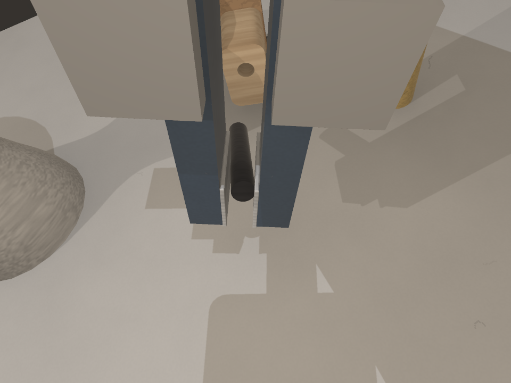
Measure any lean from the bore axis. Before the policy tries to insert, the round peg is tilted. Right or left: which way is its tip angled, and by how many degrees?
Left, 2 degrees
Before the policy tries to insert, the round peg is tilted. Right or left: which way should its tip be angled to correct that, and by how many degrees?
Right, 2 degrees
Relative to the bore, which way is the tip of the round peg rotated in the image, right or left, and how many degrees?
Left, 2 degrees
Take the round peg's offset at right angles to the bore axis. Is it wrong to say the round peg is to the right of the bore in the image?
Yes
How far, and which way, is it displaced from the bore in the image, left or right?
3.9 mm left
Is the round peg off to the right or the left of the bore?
It's off to the left.
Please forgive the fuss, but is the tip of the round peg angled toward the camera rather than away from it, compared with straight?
No
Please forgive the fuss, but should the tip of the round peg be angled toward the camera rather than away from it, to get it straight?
Yes
